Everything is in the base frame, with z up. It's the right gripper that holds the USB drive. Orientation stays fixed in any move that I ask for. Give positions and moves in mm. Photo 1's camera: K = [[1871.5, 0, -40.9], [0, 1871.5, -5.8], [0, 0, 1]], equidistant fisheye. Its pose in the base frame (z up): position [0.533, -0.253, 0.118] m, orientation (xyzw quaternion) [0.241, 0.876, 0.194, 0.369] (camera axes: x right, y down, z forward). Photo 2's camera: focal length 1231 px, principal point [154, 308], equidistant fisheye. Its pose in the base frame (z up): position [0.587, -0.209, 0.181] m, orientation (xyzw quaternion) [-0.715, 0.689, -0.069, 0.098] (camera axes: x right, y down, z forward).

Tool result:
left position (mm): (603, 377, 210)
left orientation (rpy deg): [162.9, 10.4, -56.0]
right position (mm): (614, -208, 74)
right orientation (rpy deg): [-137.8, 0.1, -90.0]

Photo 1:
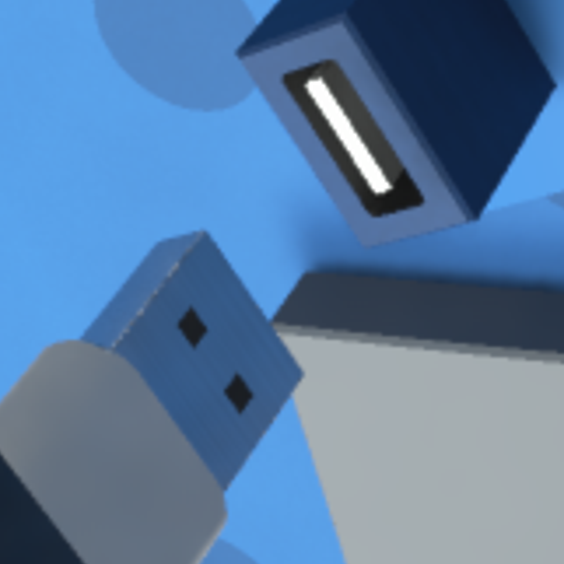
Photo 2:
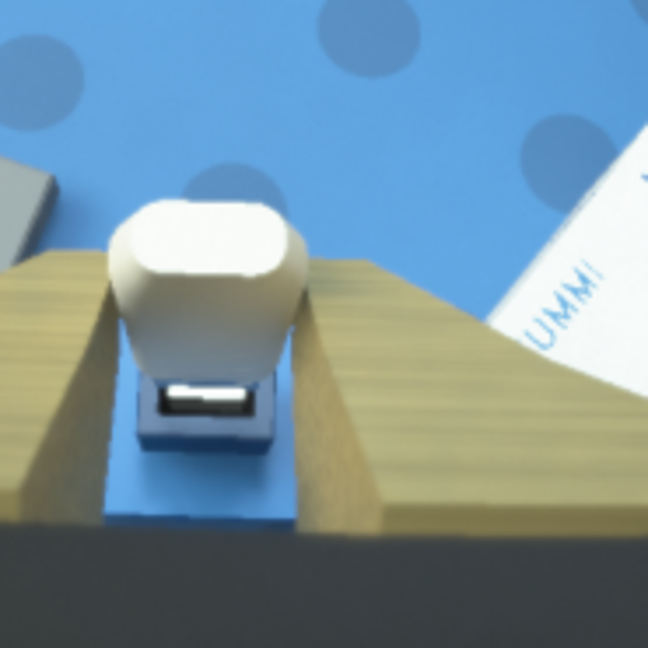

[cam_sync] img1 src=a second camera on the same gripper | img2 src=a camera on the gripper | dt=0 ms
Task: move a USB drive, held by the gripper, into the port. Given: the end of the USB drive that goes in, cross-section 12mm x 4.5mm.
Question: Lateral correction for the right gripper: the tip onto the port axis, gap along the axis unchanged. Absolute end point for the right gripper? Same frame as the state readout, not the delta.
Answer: (614, -208, 74)
